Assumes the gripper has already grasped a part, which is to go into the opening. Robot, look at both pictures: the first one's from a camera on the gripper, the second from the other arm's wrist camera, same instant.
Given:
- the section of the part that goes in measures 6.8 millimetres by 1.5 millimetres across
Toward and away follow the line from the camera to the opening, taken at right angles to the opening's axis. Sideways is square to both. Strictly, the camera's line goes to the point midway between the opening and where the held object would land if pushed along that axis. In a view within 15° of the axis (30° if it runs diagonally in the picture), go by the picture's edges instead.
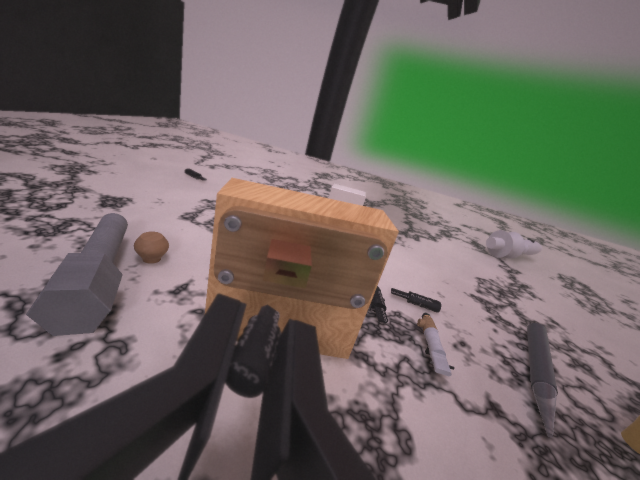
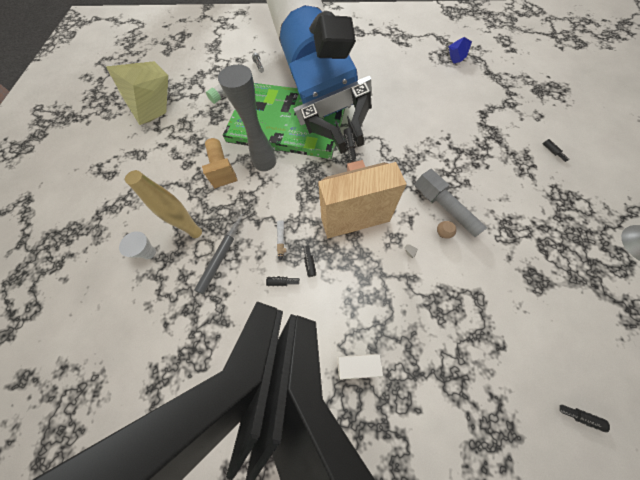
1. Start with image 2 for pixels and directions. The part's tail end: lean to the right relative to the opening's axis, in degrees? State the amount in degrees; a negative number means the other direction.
+11
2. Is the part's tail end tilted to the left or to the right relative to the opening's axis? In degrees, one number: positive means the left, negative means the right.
-11
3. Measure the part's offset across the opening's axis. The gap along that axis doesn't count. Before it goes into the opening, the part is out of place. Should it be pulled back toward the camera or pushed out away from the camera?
Pulled back
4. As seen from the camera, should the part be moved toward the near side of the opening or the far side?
near
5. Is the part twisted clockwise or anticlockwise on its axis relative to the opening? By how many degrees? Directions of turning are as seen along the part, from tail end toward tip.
22° clockwise
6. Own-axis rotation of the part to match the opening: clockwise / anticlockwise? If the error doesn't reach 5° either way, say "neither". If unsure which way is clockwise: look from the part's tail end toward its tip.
Anticlockwise
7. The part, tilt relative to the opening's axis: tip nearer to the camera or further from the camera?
Further
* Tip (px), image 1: [272, 309]
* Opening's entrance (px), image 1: [286, 273]
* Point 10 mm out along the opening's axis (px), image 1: [285, 290]
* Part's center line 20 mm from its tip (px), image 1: [258, 343]
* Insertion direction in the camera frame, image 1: [0.00, -0.42, 0.91]
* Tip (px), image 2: [353, 159]
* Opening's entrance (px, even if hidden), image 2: [354, 165]
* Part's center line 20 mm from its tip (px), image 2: [349, 141]
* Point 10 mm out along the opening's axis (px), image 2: [351, 157]
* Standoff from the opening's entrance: 12.0 mm
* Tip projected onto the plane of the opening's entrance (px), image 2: [356, 168]
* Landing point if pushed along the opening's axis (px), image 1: [275, 288]
